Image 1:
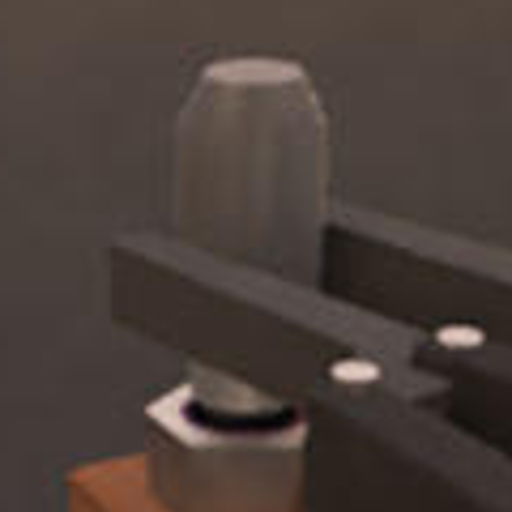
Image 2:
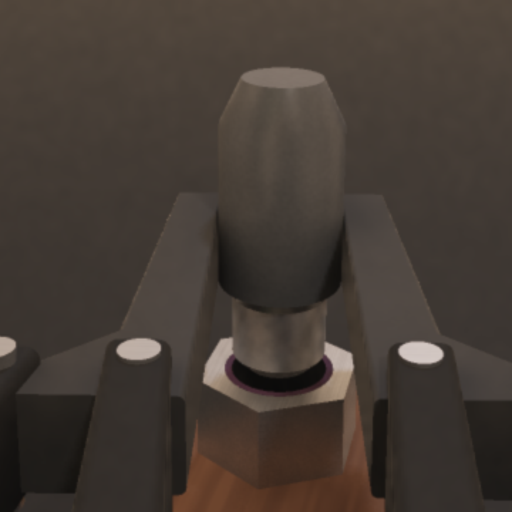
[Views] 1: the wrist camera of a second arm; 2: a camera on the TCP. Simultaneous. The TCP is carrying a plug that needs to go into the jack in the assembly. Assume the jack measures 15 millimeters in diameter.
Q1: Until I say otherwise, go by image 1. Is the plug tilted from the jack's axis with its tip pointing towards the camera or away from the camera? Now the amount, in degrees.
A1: 0.6° away

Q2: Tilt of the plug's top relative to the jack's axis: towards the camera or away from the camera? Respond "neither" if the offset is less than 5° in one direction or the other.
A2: neither
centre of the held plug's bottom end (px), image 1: (243, 403)
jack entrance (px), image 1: (243, 411)
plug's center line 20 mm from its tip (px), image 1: (247, 265)
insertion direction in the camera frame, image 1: [0.07, 0.93, 0.37]
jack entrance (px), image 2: (278, 367)
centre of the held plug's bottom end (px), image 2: (278, 360)
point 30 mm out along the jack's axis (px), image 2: (280, 186)
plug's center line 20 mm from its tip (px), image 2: (280, 242)
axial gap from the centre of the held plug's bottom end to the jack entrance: 1.1 mm
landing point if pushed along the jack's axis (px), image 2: (278, 367)
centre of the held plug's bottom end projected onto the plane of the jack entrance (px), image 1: (242, 411)
